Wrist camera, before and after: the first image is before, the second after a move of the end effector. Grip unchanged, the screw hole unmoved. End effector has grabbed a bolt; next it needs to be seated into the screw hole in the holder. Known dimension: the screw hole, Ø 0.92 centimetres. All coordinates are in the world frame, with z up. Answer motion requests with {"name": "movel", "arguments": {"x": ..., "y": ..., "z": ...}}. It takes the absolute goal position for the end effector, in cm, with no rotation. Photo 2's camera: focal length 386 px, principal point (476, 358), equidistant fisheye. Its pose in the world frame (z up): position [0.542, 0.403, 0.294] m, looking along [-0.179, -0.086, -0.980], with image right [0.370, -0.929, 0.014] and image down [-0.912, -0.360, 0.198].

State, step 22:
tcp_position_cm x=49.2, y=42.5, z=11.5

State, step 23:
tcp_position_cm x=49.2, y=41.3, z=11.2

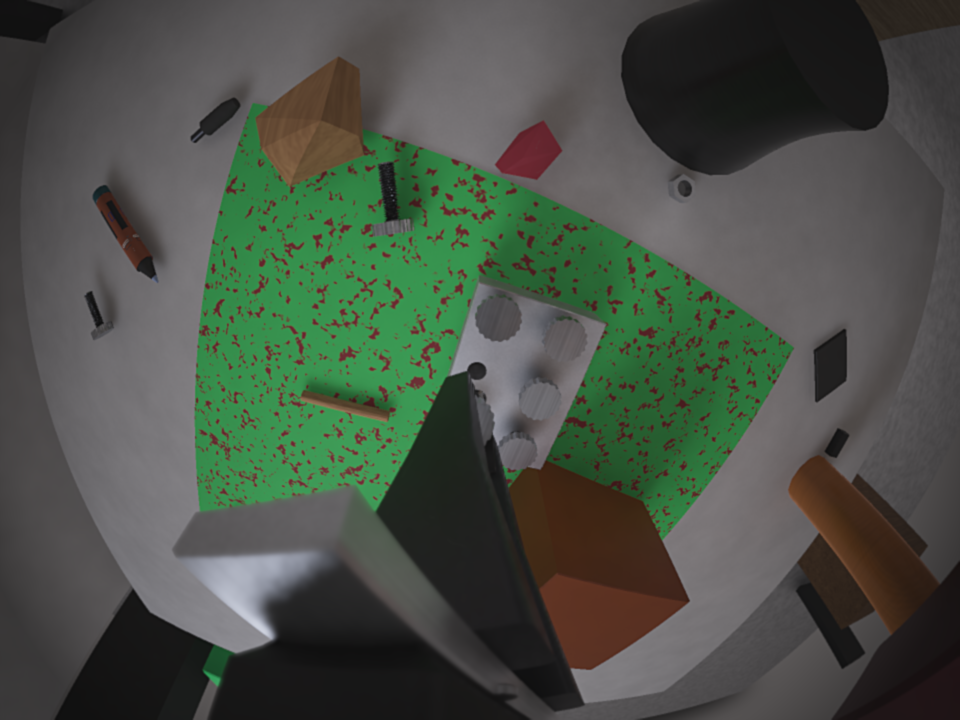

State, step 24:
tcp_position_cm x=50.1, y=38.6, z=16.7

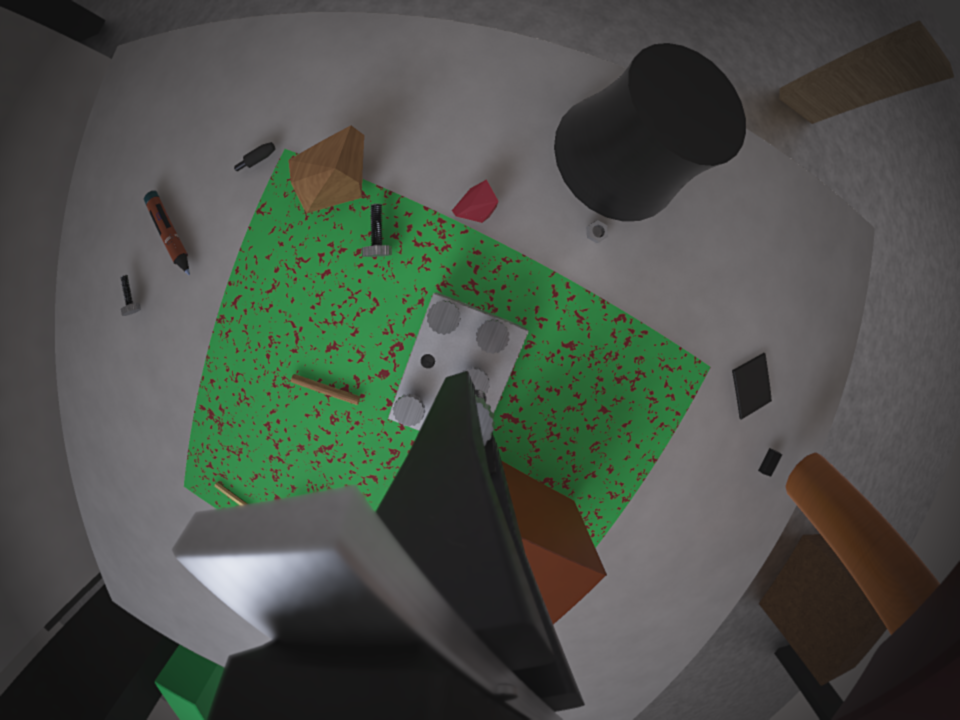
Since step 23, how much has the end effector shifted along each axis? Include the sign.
x=0.9, y=-2.7, z=5.5
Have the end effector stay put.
{"name": "movel", "arguments": {"x": 50.1, "y": 38.6, "z": 16.7}}
